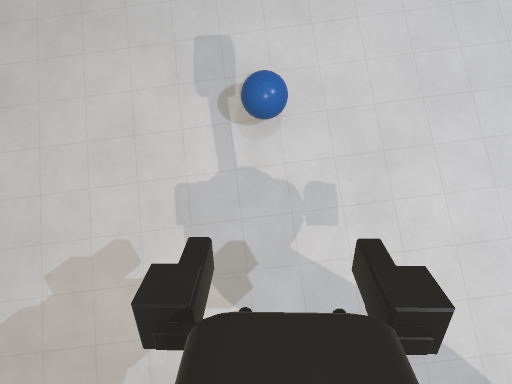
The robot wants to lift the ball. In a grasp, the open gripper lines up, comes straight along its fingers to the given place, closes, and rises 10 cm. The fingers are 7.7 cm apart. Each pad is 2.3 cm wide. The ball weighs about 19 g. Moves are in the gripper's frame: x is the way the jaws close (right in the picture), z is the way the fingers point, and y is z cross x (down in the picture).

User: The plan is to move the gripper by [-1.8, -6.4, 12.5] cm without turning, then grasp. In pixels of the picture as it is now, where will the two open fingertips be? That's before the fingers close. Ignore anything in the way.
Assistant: [209, 96] and [302, 95]

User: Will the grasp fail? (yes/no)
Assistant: no

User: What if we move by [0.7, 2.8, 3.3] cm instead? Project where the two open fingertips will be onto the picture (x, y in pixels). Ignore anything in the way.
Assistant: [234, 255] and [345, 256]

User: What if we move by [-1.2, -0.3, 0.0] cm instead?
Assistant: [192, 248] and [332, 249]
